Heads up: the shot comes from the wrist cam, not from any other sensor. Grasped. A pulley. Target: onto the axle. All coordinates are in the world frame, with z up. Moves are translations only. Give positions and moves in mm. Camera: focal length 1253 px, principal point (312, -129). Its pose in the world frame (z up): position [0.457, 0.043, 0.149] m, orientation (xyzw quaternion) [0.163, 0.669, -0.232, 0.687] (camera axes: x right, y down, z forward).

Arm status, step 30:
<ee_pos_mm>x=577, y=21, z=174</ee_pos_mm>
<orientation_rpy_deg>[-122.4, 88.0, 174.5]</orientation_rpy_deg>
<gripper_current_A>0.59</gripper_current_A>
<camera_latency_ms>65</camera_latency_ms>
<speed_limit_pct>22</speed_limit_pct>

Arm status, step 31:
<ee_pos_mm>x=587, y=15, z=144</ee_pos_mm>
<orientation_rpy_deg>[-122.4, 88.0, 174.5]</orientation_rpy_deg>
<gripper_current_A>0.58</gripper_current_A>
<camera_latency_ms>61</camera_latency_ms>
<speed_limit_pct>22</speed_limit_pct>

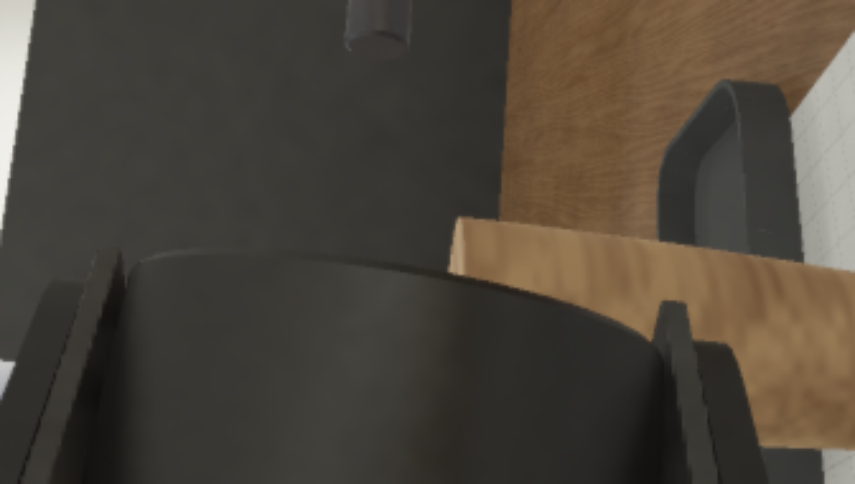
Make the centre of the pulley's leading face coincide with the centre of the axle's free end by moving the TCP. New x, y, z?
x=587, y=-13, z=147
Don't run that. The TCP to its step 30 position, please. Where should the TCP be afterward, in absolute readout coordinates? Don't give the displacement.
x=577, y=21, z=174
